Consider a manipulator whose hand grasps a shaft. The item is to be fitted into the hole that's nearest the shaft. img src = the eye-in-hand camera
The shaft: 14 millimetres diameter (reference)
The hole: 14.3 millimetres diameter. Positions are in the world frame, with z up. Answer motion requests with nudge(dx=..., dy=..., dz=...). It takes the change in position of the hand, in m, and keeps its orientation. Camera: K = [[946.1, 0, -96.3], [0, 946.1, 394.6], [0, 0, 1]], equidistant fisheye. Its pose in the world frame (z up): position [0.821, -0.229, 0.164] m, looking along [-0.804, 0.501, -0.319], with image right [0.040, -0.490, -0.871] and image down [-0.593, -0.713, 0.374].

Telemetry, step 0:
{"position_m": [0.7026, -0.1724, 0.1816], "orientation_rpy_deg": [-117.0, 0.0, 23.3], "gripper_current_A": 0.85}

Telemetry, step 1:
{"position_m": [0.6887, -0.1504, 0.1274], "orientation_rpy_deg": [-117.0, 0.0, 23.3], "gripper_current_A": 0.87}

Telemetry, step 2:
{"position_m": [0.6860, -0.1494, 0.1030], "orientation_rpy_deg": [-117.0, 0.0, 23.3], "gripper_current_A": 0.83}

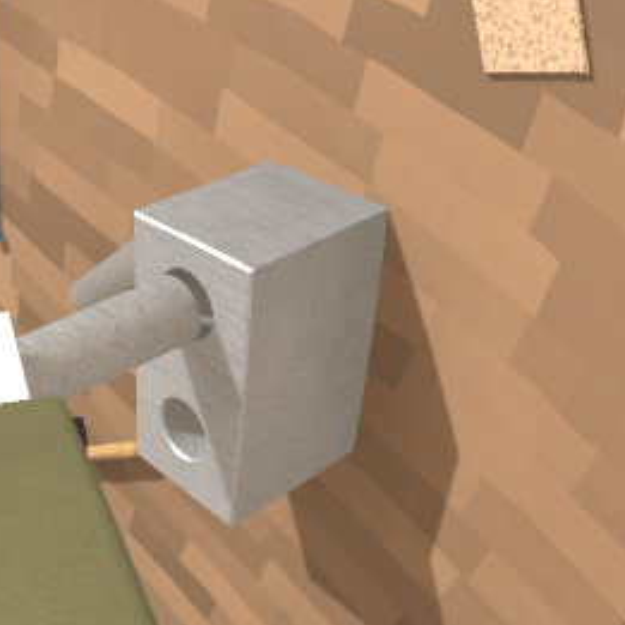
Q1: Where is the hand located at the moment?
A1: [0.6860, -0.1494, 0.1030]

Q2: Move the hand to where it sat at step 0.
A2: nudge(dx=0.0166, dy=-0.0230, dz=0.0786)
